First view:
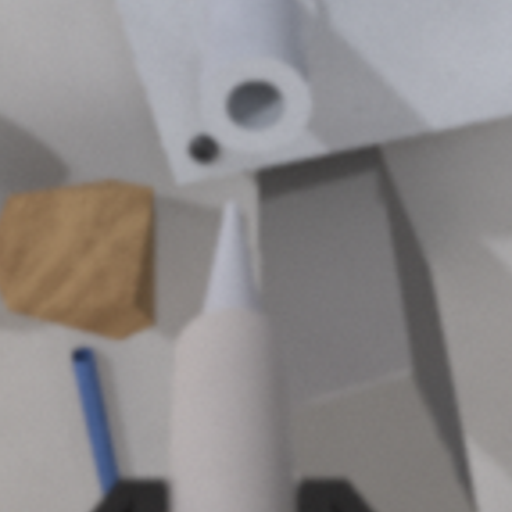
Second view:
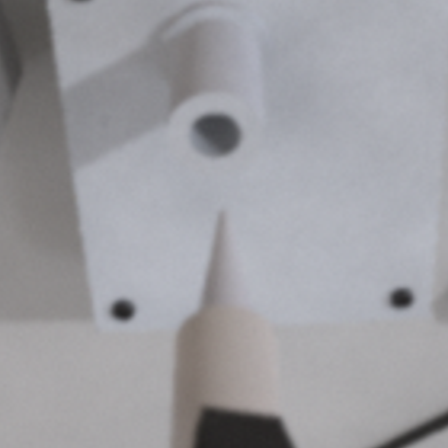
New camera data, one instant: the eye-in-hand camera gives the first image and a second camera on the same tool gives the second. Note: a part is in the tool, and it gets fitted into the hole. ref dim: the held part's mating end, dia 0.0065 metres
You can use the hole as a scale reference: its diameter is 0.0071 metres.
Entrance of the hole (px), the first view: [255, 105]
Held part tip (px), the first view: [232, 206]
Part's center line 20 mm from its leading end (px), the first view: [232, 333]
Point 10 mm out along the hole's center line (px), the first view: [256, 151]
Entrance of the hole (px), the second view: [215, 135]
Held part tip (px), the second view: [224, 213]
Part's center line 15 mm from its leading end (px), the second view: [225, 296]
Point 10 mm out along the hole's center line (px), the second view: [215, 177]
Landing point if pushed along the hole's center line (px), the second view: [224, 119]
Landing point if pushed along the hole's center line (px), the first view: [232, 100]
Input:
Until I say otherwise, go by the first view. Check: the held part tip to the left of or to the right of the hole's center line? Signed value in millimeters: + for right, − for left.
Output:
-2.7
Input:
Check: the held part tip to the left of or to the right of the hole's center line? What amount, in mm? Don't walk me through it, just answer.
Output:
2.7 mm left
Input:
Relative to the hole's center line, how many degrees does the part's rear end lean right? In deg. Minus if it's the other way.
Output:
0
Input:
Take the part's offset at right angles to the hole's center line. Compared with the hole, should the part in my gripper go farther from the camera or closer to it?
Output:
It should go farther from the camera.
